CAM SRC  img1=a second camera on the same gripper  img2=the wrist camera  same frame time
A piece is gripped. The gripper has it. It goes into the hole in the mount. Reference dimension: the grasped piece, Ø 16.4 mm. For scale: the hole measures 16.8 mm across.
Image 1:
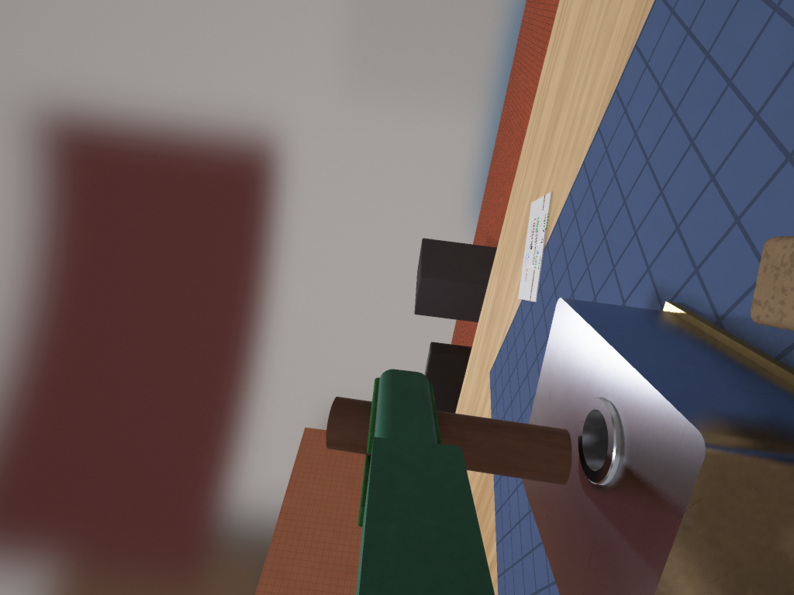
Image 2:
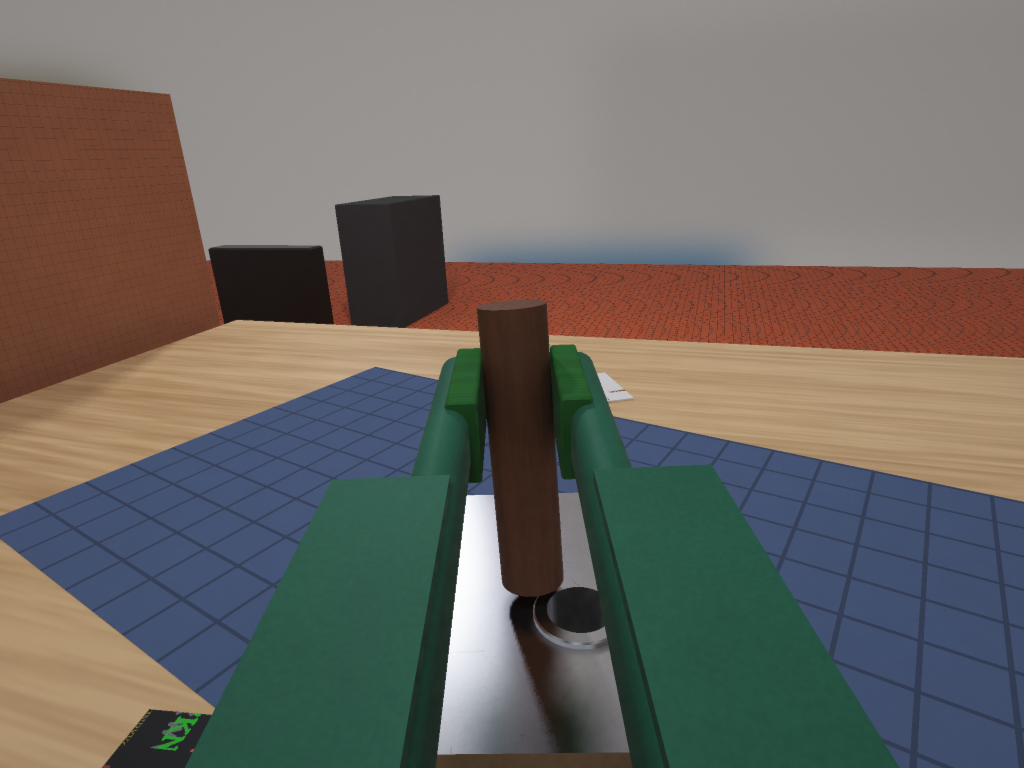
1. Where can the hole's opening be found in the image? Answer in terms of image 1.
(594, 439)
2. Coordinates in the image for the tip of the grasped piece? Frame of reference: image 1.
(564, 456)
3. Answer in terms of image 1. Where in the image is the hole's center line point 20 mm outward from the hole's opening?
(524, 430)
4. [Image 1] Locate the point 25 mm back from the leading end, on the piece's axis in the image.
(482, 444)
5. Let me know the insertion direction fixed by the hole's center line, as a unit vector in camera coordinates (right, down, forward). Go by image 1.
[0.99, 0.13, 0.00]
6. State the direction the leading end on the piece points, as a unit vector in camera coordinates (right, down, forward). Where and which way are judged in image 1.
[0.99, 0.12, -0.10]
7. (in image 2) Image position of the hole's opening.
(579, 608)
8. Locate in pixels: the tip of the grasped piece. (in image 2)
(532, 578)
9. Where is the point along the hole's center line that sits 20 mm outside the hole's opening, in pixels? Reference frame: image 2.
(579, 542)
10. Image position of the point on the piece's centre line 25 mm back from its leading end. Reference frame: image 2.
(525, 491)
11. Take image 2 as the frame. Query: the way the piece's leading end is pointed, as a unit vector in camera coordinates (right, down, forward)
[0.08, 0.96, 0.26]
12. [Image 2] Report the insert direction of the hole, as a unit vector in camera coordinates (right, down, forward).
[0.04, 0.93, 0.35]
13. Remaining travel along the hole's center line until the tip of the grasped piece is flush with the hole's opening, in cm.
0.36 cm
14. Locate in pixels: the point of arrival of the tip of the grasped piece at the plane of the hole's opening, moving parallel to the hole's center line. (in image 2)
(533, 589)
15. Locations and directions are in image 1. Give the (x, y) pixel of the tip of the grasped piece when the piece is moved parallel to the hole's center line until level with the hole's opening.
(575, 458)
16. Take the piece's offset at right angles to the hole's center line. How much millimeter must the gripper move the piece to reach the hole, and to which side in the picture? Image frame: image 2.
12.0 mm to the right
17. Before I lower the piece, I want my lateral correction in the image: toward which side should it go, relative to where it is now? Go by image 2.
The right.
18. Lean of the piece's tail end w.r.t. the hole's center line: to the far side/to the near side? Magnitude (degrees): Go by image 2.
6° to the far side
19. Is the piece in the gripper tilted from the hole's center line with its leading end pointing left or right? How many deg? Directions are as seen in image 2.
2° right
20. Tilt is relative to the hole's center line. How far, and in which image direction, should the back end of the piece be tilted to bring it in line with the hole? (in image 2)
2° to the right
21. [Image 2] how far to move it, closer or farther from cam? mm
closer, 7.5 mm
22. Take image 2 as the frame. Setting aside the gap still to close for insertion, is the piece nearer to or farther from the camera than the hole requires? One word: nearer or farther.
farther
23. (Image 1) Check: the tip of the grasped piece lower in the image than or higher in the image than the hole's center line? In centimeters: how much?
0.59 cm lower
